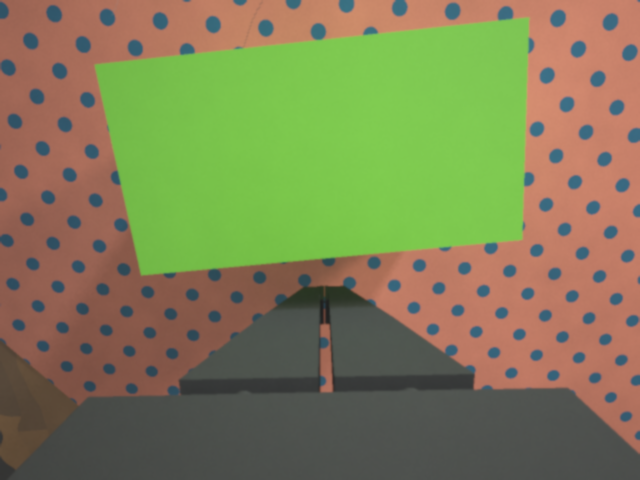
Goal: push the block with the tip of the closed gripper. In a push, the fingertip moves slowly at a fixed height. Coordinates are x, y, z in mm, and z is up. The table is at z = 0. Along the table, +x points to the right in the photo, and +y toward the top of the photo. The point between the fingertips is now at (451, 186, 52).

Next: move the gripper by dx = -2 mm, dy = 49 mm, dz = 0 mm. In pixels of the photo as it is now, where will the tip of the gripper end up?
(319, 181)

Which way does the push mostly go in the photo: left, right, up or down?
up

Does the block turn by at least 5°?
No
